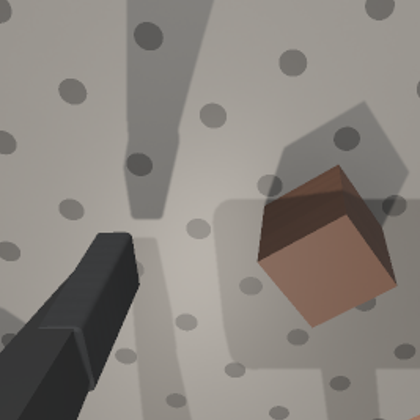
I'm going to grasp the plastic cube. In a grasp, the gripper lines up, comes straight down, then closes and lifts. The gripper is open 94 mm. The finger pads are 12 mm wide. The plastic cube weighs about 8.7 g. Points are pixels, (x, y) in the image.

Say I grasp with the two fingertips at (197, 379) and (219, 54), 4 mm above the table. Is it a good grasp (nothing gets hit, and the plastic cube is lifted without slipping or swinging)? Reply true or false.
false
